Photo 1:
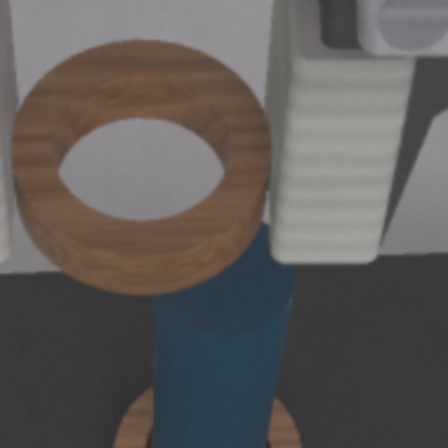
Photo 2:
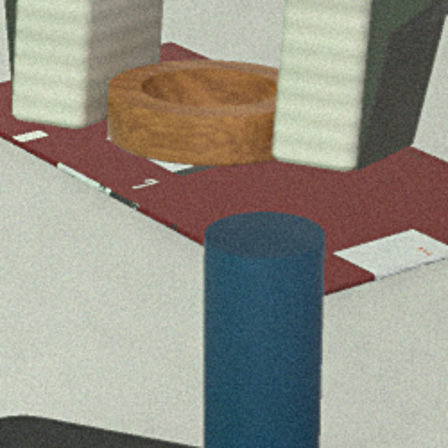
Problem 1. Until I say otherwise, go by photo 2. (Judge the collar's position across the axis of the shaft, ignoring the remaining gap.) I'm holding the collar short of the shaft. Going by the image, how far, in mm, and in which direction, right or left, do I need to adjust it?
5.5 mm, right
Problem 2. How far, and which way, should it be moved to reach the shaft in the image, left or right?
5.5 mm right
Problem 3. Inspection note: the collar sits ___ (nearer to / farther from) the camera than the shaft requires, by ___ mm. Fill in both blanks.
Farther from, 4.7 mm
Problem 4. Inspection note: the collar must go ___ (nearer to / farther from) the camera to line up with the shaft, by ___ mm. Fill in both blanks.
Nearer to, 4.7 mm
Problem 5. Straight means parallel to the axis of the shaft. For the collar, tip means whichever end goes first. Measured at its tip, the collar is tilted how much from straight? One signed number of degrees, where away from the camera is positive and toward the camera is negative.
-3°
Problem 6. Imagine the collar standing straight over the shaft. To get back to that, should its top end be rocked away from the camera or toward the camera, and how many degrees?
Toward the camera, 3 degrees.
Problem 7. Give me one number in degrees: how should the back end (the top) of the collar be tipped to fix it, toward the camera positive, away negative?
+3°
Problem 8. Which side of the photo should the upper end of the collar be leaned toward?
The left.
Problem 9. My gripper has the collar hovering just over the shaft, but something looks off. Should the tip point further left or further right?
Further right.
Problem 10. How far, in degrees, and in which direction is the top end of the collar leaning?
2° to the right
